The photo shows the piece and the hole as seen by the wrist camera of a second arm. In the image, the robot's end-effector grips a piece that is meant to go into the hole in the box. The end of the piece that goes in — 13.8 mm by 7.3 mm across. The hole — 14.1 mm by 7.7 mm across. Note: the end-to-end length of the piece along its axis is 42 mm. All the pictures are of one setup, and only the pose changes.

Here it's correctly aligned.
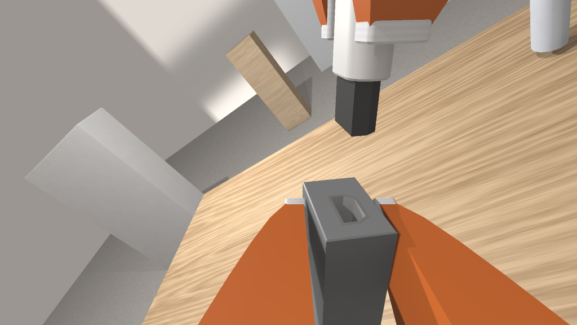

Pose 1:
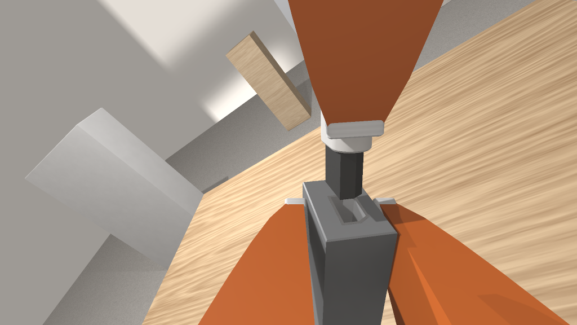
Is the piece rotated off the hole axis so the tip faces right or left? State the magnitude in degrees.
right, 3°
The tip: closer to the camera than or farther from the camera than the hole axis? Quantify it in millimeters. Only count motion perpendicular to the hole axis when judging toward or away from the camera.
closer, 2 mm
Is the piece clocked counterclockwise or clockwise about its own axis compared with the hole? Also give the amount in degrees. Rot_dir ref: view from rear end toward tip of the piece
counterclockwise, 1°
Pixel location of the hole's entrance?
[348, 207]

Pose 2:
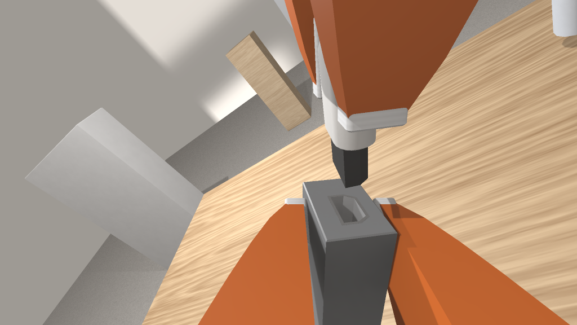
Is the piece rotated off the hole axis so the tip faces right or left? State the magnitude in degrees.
right, 5°
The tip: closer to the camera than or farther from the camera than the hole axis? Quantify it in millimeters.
farther, 2 mm
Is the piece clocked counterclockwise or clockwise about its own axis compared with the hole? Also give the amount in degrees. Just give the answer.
clockwise, 2°
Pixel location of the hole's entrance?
[348, 207]

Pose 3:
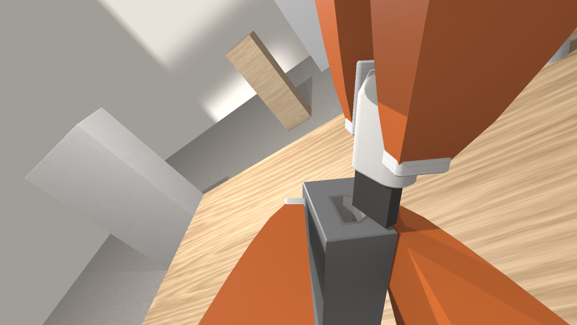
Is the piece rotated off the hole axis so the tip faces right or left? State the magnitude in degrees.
0°
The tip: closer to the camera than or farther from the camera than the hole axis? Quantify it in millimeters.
closer, 1 mm
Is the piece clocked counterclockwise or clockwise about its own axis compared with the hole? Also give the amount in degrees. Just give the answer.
counterclockwise, 22°
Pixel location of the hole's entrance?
[348, 207]

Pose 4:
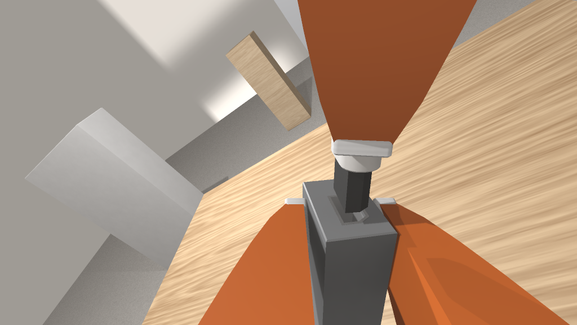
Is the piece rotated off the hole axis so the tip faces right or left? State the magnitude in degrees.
0°
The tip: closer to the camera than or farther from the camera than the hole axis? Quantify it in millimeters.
closer, 2 mm
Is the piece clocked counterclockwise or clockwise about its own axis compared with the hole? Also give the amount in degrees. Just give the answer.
clockwise, 3°
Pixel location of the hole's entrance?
[348, 207]

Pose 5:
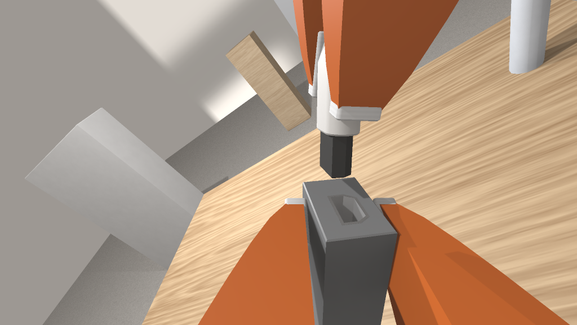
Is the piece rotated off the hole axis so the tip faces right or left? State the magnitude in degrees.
right, 1°
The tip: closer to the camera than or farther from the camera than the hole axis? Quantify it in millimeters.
farther, 10 mm
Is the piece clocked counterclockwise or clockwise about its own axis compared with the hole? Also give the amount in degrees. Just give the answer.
counterclockwise, 1°
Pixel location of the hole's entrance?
[348, 207]

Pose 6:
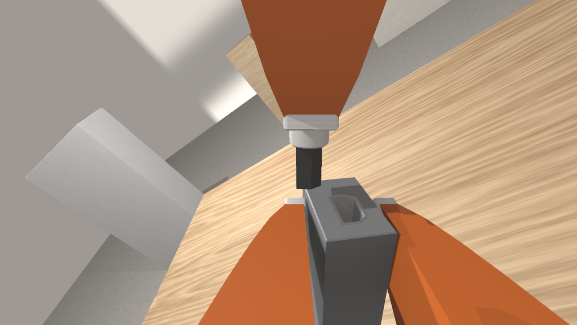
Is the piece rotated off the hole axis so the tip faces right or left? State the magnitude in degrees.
0°
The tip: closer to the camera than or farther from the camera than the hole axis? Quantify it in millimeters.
farther, 1 mm
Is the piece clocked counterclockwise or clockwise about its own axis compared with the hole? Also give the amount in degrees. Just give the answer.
clockwise, 13°
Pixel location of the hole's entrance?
[348, 207]

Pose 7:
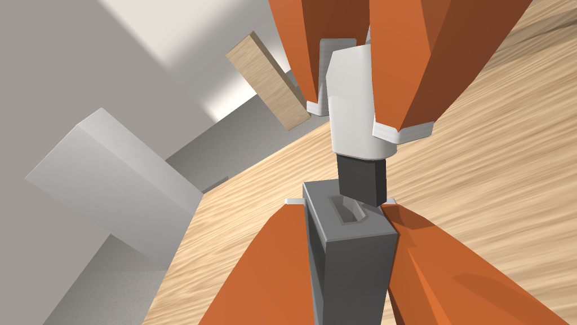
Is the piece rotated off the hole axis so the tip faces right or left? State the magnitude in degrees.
right, 8°
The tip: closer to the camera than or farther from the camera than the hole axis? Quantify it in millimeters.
closer, 2 mm
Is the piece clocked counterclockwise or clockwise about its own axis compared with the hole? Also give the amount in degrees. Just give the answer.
counterclockwise, 28°
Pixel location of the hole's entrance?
[348, 207]
